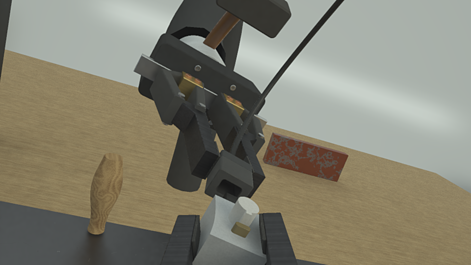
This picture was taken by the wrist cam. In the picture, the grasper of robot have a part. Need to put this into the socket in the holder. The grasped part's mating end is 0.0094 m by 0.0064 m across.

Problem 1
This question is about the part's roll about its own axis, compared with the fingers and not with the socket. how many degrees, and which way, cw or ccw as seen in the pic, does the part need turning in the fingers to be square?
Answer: 29.0° ccw
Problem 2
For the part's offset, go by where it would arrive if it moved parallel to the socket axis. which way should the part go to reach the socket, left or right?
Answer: left
